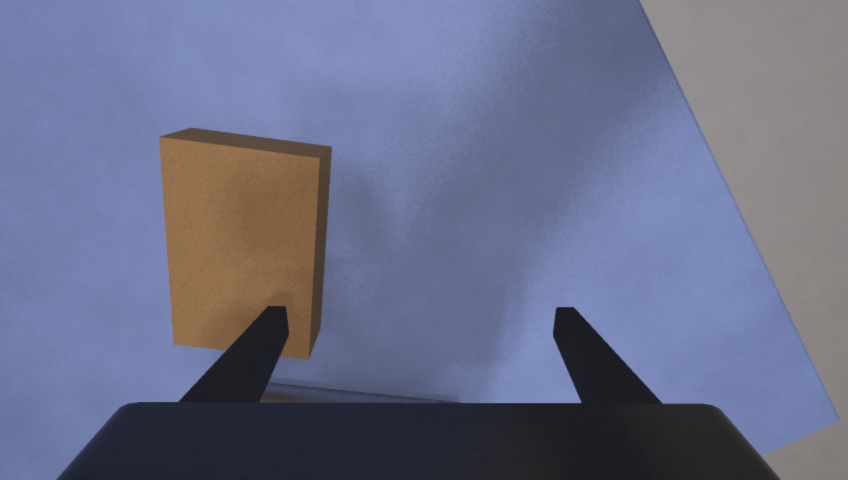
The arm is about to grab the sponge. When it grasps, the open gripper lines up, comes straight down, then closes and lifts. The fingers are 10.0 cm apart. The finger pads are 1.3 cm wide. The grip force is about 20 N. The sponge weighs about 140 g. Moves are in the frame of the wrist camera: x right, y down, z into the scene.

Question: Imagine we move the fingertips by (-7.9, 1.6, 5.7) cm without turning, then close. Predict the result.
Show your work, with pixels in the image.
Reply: Open fingertips: (162, 331) and (363, 332)
Their height above the table: 1.8 cm
Way in: clear.
The fingers overlap it by 1.0 cm from their tips.
Width at the pads: 6.4 cm
Once gripped, the pads press on it head-on.
Weight: about 140 g
Center of mass: (251, 247), 4.5 cm horizontally from the middle of where it's gripped
The pads can hold that.
Answer: It's held firmly, and lifts cleanly.

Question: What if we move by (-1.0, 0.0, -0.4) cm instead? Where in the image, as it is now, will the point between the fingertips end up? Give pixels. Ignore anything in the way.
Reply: (393, 322)

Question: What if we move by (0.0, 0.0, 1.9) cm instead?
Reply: (421, 312)

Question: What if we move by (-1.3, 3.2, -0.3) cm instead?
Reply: (386, 407)
